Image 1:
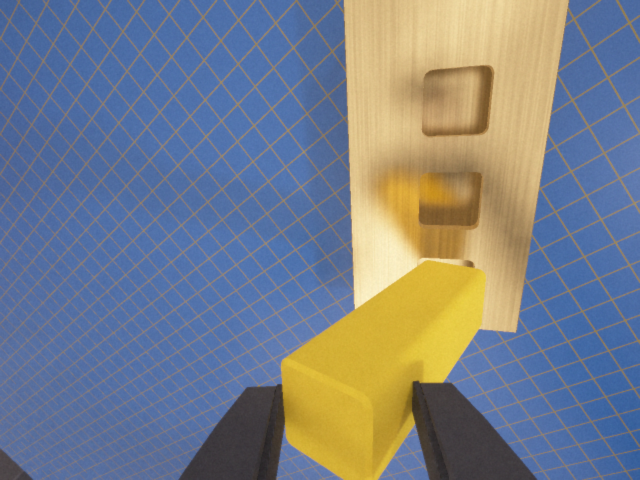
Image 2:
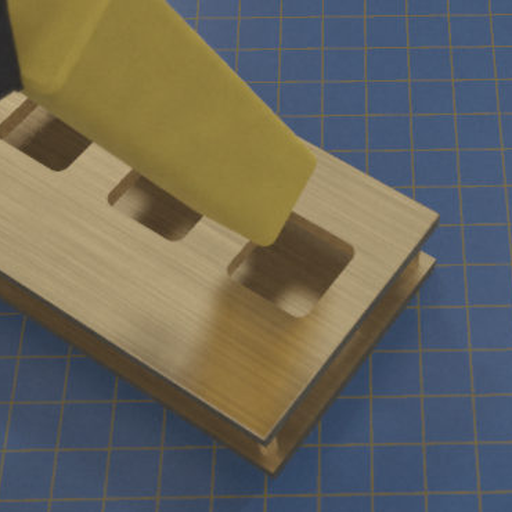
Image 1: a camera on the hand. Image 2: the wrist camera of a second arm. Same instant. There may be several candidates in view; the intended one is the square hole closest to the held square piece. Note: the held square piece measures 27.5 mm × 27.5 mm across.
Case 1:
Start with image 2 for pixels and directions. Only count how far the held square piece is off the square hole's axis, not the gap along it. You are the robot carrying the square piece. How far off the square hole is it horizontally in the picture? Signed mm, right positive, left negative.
-6.1 mm
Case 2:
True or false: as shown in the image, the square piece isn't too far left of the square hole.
False
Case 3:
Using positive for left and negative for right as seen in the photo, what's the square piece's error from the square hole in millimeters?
+6.1 mm
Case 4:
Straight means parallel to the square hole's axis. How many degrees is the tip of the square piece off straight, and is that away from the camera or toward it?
13°, away from the camera
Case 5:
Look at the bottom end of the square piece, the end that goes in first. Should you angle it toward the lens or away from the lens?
toward
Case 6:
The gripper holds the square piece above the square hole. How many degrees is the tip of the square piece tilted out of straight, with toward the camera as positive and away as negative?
-13°
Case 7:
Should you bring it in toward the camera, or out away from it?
In toward the camera
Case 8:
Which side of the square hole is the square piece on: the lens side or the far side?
the far side
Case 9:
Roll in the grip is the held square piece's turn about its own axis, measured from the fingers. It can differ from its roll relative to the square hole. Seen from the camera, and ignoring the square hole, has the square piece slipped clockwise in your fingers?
Yes
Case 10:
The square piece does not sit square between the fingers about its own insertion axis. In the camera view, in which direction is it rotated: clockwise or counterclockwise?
Clockwise
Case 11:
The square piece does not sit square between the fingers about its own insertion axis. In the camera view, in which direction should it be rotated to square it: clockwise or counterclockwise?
Counterclockwise
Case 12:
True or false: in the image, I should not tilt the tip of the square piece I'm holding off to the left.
False
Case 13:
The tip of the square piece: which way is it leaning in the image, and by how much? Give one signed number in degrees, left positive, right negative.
-20°
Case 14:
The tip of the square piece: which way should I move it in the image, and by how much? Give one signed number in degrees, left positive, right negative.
20°
